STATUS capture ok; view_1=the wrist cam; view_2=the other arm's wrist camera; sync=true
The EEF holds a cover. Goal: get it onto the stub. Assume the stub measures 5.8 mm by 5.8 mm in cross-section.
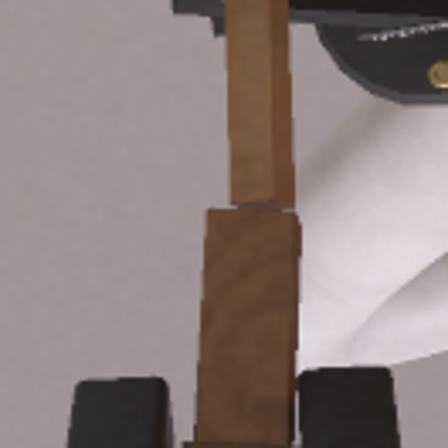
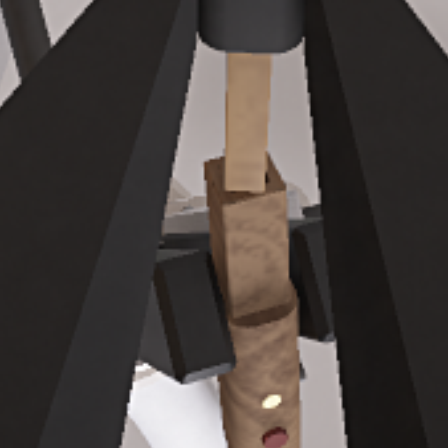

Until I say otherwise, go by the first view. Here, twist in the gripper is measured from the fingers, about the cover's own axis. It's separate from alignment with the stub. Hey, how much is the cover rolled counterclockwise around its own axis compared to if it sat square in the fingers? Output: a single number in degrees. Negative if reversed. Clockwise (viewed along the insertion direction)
3
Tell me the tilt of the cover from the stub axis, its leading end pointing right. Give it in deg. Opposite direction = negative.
4
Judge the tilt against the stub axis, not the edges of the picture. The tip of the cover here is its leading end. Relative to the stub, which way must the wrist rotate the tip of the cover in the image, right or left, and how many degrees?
Left, 4 degrees
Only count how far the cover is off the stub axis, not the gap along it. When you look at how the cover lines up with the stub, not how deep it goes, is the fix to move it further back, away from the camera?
Yes
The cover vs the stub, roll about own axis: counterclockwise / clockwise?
clockwise
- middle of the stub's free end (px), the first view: (263, 206)
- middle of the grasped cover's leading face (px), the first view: (255, 216)
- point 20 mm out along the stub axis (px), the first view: (268, 385)
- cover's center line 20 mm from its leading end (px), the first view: (246, 399)
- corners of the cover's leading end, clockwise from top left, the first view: (205, 207), (296, 209), (302, 226), (216, 223)
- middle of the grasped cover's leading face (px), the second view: (244, 173)
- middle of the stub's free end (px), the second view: (244, 176)
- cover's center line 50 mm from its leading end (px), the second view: (257, 381)
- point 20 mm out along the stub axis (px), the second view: (240, 271)
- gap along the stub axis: 2 mm
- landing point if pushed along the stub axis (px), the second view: (244, 165)
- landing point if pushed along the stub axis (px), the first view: (254, 202)
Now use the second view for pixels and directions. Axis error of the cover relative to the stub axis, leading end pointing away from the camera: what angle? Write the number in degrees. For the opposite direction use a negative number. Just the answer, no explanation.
-1
